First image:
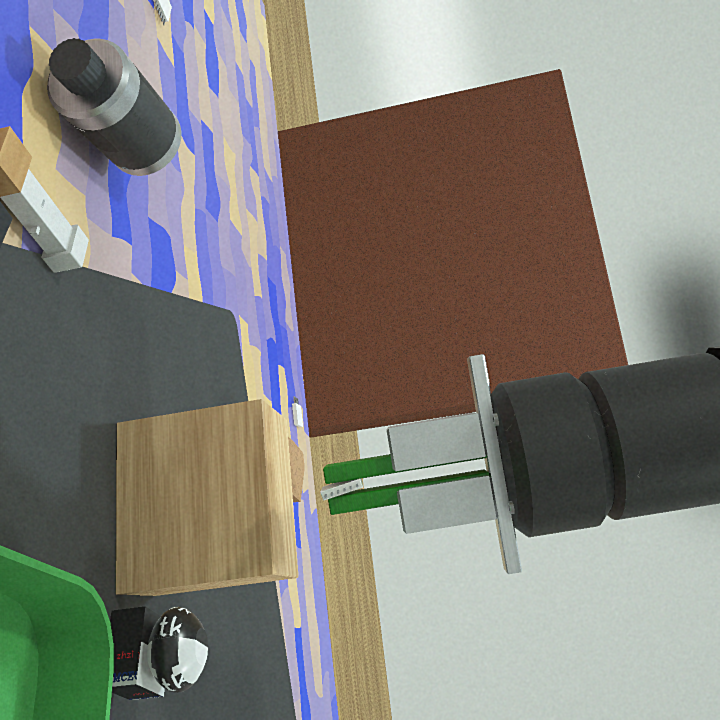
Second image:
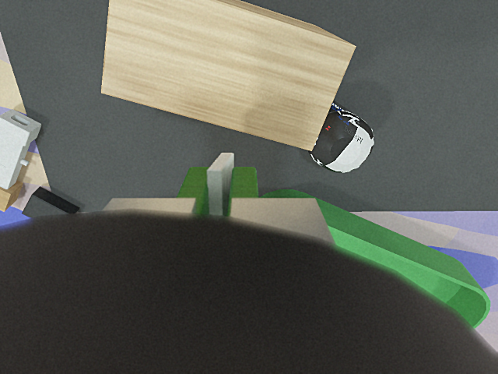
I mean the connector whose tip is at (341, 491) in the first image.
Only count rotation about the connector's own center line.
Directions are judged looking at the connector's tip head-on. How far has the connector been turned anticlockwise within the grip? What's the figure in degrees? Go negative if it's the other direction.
9

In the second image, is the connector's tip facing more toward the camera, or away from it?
Away

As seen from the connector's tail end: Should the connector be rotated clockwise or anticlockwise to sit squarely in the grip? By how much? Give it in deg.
9° anticlockwise

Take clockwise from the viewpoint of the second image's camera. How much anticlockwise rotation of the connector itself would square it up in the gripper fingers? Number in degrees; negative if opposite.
9
